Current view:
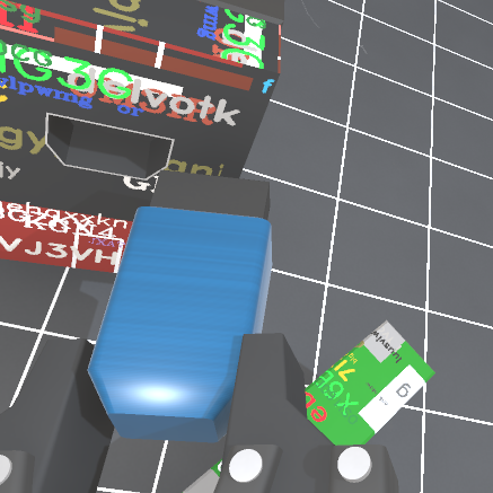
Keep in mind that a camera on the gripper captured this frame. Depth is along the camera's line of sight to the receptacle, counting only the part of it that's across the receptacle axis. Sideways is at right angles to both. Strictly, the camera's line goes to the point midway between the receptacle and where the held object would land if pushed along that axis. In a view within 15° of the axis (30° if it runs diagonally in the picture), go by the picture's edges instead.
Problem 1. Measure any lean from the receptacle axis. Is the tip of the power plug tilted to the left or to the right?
The tip is tilted to the right.

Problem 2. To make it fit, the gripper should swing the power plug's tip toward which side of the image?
Left

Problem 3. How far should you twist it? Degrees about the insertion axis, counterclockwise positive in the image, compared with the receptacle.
-16

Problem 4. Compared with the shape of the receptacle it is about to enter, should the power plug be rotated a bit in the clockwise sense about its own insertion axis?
Yes

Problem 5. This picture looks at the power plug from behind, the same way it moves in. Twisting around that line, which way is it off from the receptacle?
Counterclockwise.

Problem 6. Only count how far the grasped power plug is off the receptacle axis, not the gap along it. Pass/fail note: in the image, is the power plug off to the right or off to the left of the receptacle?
Off to the right
